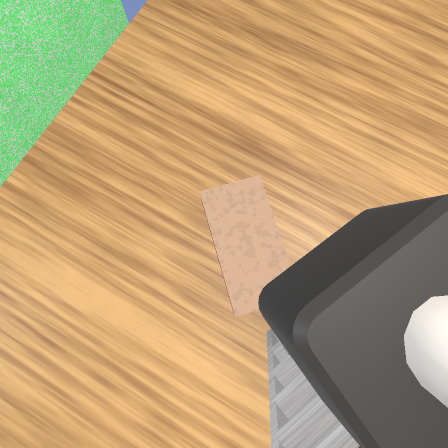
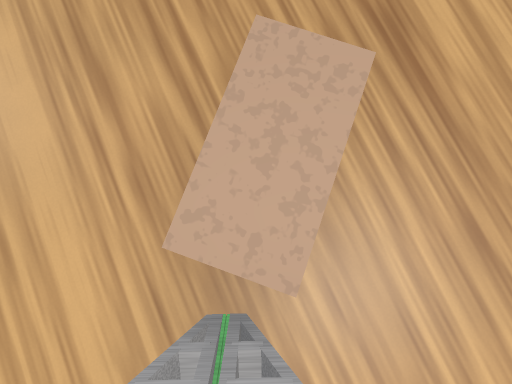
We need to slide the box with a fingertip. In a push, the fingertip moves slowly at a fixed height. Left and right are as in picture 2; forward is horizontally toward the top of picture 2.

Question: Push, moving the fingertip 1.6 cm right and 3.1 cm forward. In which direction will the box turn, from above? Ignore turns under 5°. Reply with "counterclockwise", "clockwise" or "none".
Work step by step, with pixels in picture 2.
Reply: The push goes from (227, 330) to (276, 233).
In picture 2, it goes mostly up.
The center of mass is at (272, 158). Projected to the push's height, it's at (271, 165).
The push's line passes right of the center of mass.
Pushing up, right of the center of mass, turns it counterclockwise.
Answer: counterclockwise

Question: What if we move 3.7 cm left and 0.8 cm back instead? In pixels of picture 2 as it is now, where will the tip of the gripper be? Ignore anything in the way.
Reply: (110, 358)

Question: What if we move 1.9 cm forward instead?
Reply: (228, 267)
